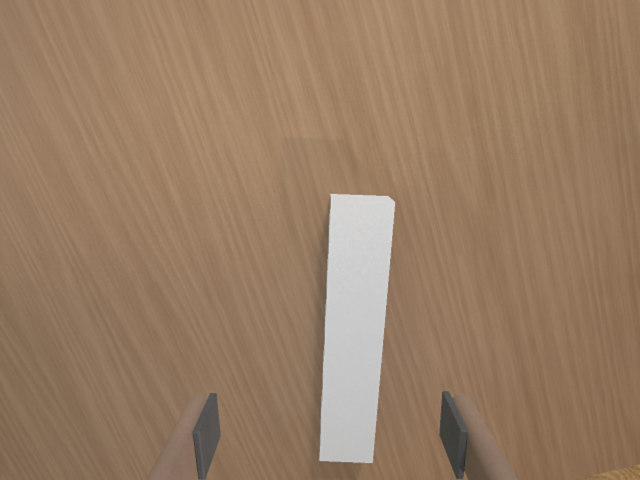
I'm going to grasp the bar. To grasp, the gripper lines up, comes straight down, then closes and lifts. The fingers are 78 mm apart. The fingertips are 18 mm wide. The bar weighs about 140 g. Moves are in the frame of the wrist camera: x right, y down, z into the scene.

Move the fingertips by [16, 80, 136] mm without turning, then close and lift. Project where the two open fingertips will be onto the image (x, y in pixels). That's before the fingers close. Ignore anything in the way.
[292, 438] and [402, 438]

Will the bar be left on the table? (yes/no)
no

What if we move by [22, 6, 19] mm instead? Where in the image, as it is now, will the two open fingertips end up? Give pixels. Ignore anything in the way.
[287, 406] and [481, 405]
